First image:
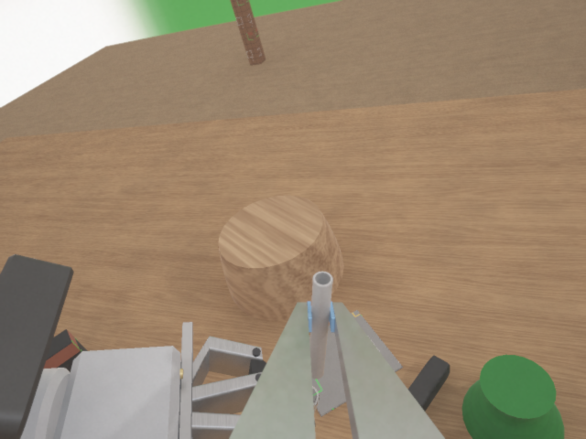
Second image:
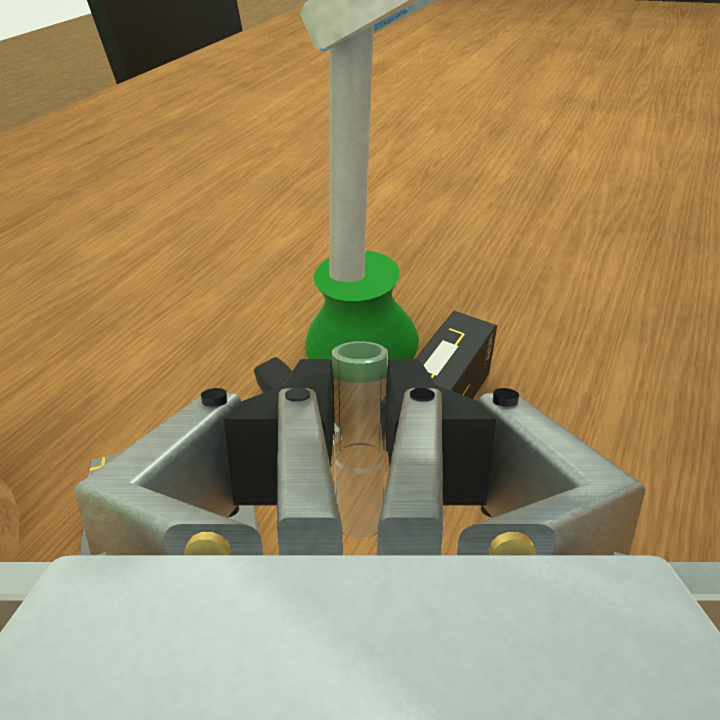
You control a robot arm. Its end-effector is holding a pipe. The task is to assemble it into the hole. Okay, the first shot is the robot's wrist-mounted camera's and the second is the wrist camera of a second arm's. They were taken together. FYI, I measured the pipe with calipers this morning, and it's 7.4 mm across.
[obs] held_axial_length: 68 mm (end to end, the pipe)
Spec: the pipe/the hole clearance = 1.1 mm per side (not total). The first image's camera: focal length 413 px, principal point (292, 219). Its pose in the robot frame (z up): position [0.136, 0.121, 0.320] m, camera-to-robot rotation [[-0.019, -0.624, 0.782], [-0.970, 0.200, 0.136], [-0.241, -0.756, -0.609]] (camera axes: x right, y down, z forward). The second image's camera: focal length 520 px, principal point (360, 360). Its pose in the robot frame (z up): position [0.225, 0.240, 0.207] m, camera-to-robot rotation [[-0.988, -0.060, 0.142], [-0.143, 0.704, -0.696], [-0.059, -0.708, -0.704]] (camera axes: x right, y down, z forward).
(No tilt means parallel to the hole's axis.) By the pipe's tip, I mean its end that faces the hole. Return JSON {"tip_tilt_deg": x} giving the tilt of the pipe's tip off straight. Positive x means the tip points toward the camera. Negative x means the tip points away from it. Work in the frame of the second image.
{"tip_tilt_deg": -9}
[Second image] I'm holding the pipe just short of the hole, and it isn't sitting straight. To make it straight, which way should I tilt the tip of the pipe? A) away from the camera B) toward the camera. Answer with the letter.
B
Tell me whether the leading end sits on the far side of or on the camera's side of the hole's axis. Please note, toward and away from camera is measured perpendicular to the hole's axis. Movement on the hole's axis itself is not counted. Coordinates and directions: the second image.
far side
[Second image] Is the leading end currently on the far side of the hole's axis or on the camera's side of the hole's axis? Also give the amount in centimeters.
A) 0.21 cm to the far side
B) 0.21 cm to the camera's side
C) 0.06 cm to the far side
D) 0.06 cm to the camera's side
A
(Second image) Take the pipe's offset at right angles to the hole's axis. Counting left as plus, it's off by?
2.7 mm
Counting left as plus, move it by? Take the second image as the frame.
-2.7 mm
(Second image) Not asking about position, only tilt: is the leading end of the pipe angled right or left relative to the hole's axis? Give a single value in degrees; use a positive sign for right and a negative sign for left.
-2
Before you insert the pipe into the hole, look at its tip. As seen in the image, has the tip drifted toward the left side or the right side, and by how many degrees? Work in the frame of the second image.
The left side, 2 degrees
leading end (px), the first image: (316, 371)
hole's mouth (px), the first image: (307, 395)
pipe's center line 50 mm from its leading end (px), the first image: (320, 308)
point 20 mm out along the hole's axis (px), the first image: (314, 373)
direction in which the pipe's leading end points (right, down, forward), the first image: [0.00, 0.75, 0.67]
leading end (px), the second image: (346, 274)
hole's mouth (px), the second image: (359, 350)
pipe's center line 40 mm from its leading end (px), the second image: (351, 55)
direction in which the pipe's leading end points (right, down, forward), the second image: [-0.03, 0.85, 0.52]
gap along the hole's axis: 1.64 cm
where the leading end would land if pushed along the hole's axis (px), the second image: (347, 347)
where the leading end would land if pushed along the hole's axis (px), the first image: (310, 389)
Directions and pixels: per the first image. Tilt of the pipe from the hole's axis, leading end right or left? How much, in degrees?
right, 7°
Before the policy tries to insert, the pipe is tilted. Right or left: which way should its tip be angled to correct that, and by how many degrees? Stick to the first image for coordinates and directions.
Left, 7 degrees
